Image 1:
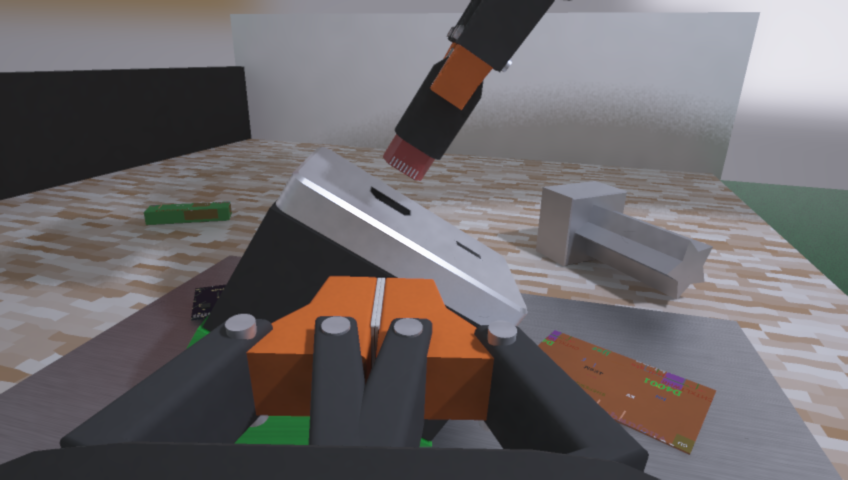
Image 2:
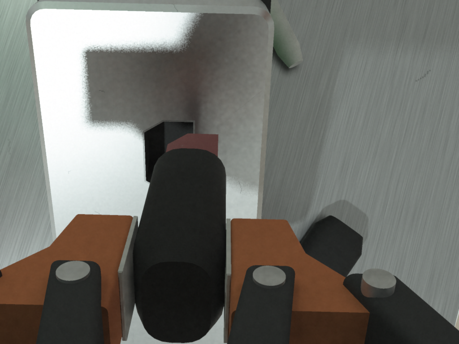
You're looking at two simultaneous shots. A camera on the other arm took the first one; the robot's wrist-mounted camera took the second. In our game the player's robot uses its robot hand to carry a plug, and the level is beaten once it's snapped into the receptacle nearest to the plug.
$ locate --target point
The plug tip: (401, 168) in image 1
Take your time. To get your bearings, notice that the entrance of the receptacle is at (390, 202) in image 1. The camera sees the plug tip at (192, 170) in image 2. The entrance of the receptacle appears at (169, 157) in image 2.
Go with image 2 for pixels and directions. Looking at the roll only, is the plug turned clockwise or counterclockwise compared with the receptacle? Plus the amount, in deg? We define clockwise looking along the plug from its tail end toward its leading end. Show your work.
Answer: Across its leading end, its midline runs from (168, 169) to (217, 171)
Matched to the receptacle, that would run from (168, 169) to (217, 171)
So it's rolled about 0°
=> 0°
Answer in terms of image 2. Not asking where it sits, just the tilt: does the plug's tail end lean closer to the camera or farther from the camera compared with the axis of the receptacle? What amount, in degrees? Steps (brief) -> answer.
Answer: If it were straight, the plug would be seen about 27° from end-on
It's seen about 27° from end-on
Its tail end leans 27 - 27 = 0°
=> 0°
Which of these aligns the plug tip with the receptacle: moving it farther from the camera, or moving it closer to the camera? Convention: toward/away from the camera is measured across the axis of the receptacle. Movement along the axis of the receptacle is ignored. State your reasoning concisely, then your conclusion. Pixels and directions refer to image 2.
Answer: Image 2: leading end at (192, 170), receptacle at (169, 157)
Image 1: leading end at (401, 168), receptacle at (390, 202)
Let g be the gap along the axis, d the offset away from image 2's camera, and s the offset to the right in image 2
s ≈ 5.9 mm
In image 2 it looks 2.4 mm out along the axis: 0.43 g + 0.9 d - 0.04 s = 2.4
In image 1 it looks 14.4 mm out along the axis: 0.96 g + 0.01 d + 0.26 s = 14.4
Solving: g = 13.4 mm, d = -3.5 mm
=> Farther
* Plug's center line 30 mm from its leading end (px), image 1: (441, 106)
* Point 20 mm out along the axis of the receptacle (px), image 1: (416, 162)
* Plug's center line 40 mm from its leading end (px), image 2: (180, 276)
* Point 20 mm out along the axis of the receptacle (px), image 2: (164, 195)
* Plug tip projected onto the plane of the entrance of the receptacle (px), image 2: (193, 146)
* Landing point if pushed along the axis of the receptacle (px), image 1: (385, 194)
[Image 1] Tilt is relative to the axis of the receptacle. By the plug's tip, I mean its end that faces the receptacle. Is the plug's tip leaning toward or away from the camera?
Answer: It's leaning away from the camera.
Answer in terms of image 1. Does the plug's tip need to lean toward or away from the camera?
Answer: It needs to lean toward the camera.
